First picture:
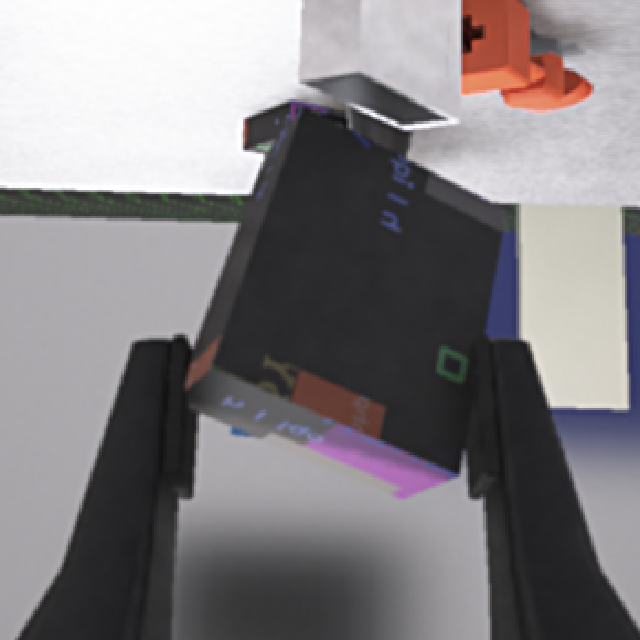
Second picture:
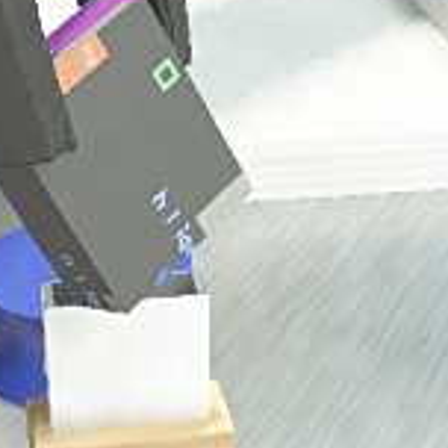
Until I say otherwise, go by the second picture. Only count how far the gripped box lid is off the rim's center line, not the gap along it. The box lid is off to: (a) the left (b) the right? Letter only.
b

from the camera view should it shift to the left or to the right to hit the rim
to the left

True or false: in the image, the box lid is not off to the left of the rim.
True

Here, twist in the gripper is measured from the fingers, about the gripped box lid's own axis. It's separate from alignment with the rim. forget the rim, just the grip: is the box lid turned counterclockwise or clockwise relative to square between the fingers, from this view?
clockwise

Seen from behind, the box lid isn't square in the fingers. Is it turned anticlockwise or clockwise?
clockwise

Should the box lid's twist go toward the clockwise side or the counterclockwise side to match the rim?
clockwise

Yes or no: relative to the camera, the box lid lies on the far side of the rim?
No

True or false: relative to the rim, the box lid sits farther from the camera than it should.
False

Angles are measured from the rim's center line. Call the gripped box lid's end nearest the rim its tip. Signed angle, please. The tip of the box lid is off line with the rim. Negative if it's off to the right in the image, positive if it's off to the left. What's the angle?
-27°

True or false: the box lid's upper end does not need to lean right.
false

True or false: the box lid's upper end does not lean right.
true
